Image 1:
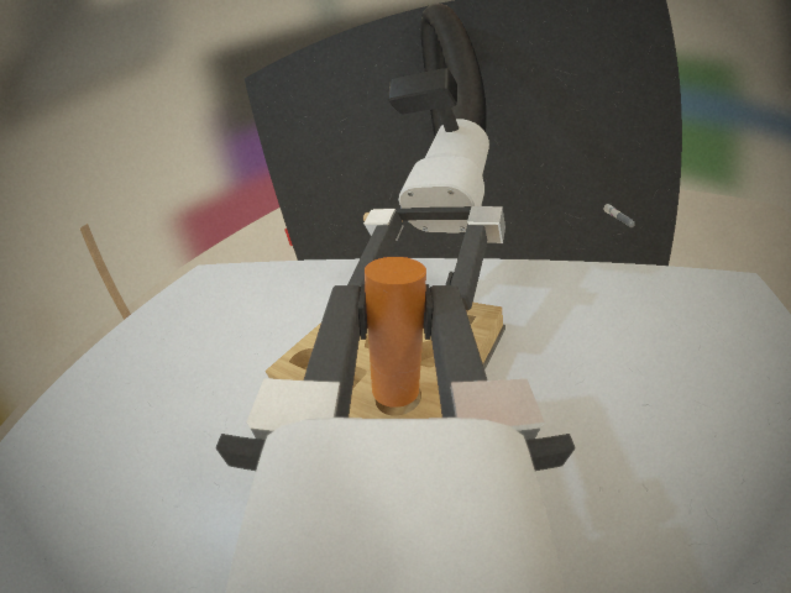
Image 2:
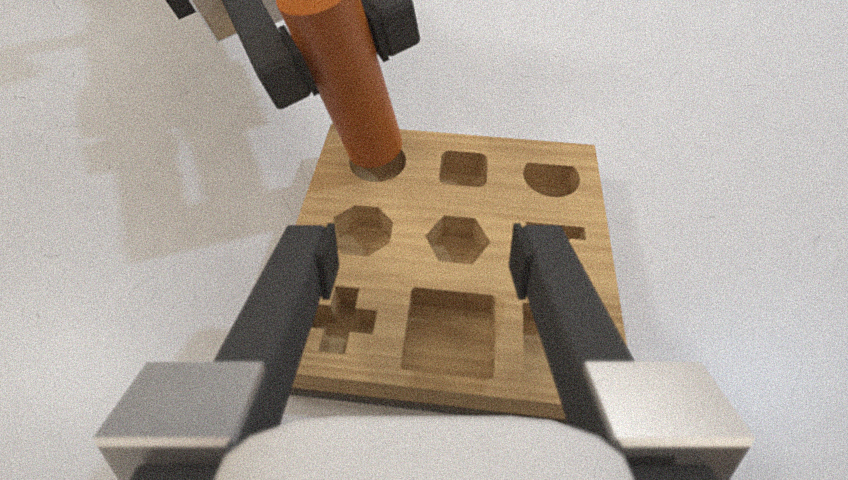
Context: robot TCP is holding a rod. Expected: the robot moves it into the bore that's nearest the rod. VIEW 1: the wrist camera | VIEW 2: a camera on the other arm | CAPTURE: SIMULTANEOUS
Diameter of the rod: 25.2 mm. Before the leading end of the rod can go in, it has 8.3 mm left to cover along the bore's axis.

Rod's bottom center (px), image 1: [395, 389]
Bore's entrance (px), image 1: [398, 397]
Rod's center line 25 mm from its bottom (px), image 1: [395, 354]
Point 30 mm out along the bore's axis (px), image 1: [386, 358]
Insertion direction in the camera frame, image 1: [0.19, 0.84, 0.50]
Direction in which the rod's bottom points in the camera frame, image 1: [0.00, 0.86, 0.52]
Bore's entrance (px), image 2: [377, 161]
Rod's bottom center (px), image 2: [374, 145]
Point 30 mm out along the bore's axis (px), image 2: [371, 107]
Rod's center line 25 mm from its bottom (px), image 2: [358, 102]
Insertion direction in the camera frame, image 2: [-0.01, 0.57, 0.82]
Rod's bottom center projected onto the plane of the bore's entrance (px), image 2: [376, 159]
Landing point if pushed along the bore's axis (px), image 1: [398, 399]
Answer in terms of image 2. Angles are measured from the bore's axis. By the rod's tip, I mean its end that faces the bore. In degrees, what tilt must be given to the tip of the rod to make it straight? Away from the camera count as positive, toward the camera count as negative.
-3°
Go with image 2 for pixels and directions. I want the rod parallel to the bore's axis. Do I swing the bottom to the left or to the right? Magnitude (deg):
11° left
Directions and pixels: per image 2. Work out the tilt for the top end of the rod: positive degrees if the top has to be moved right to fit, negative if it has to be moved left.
+11°
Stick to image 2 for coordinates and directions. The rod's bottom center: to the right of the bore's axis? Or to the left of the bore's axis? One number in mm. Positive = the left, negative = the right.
+0.5
